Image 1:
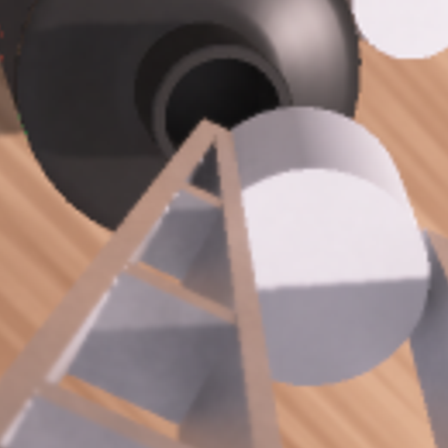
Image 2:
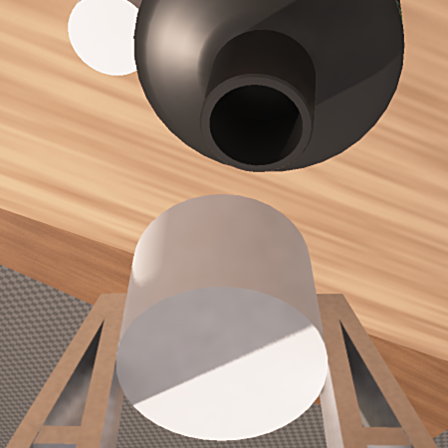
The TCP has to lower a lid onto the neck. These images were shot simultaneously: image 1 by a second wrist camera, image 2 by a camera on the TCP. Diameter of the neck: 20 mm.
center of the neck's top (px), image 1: (223, 115)
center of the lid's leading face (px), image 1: (297, 206)
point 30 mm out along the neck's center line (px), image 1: (274, 177)
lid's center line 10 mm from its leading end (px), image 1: (304, 241)
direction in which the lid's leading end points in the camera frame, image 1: [0.00, -0.24, 0.97]
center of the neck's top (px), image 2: (255, 127)
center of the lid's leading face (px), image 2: (221, 270)
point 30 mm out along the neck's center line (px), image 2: (238, 242)
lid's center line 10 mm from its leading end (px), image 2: (221, 316)
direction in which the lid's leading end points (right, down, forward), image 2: [0.01, -0.61, 0.79]
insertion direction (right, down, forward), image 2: [0.13, -0.72, 0.68]
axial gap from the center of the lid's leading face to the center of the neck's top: 36.9 mm
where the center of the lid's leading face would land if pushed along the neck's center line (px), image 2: (246, 122)
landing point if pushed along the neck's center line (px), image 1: (230, 125)
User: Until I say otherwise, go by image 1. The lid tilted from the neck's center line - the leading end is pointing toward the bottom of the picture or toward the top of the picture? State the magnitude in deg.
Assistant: 5° up
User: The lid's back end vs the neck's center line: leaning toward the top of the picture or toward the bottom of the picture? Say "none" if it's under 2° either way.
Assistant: down
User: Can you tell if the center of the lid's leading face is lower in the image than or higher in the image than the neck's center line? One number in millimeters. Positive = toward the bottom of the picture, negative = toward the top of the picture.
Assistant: 1.4
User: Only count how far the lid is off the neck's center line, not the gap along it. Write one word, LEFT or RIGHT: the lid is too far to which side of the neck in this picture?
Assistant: RIGHT
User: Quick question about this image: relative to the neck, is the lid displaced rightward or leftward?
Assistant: It's displaced rightward.
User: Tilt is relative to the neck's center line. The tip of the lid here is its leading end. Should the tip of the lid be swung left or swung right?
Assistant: It should be swung left.
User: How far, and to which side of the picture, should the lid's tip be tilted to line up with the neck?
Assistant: 10° to the left
